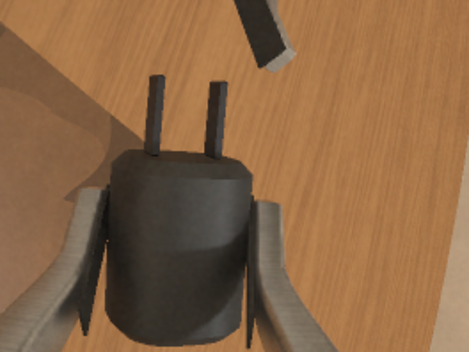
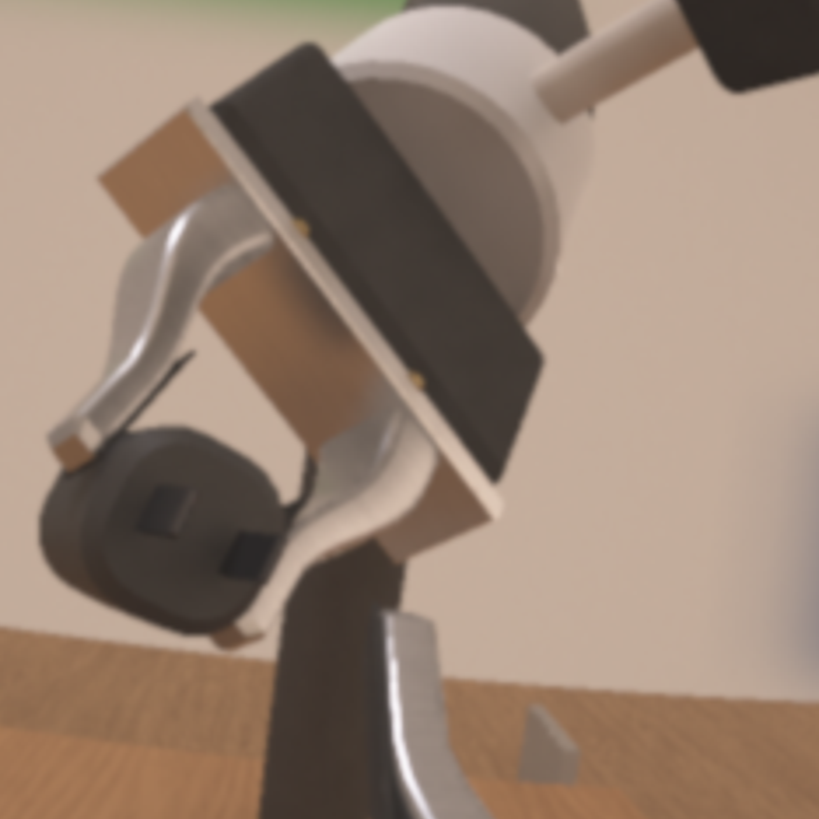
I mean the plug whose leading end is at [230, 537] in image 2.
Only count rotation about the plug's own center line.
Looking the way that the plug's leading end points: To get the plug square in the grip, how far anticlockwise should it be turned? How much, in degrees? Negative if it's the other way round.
22
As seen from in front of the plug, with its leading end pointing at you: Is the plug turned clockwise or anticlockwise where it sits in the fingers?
Anticlockwise
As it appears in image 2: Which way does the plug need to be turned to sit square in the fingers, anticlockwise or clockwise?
Clockwise
